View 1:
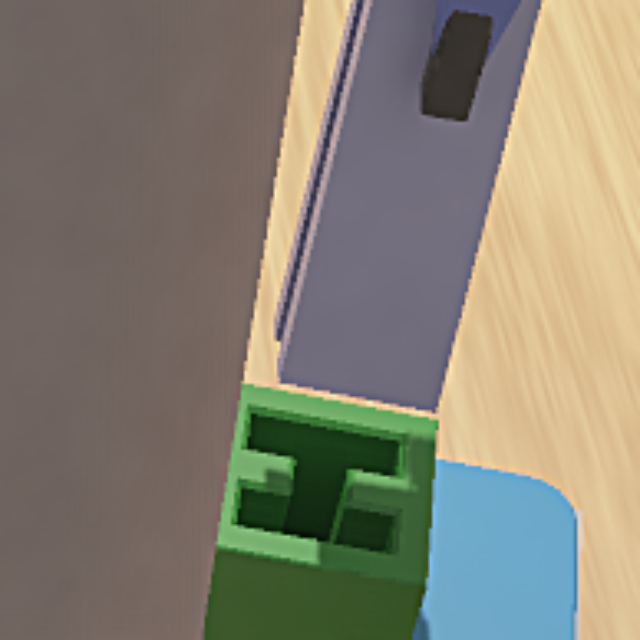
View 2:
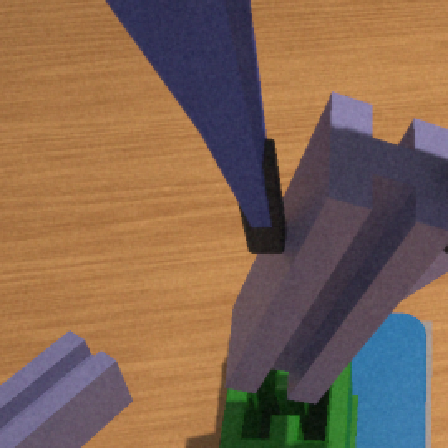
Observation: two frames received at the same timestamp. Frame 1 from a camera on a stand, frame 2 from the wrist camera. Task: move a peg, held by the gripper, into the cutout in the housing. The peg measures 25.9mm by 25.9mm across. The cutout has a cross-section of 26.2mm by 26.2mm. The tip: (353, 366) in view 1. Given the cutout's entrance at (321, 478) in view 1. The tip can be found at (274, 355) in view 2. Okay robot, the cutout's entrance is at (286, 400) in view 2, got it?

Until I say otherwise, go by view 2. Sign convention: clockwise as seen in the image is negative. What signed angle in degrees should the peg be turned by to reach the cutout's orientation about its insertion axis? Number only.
-2.6
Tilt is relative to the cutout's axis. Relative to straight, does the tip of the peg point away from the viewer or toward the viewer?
away
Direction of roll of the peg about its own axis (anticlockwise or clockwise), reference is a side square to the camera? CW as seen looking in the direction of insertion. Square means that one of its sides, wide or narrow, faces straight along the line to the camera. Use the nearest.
anticlockwise
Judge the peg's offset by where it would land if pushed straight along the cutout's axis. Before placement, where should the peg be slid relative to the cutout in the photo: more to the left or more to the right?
It should be slid more to the right.
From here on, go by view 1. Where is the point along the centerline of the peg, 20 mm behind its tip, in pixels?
(381, 254)
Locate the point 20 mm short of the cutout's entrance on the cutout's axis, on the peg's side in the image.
(343, 396)
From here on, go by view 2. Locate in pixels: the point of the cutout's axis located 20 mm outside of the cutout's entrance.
(280, 368)
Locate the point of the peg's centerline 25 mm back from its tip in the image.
(300, 311)
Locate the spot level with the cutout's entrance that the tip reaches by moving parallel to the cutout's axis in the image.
(283, 400)
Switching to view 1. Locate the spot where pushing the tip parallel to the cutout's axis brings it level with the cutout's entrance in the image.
(321, 483)
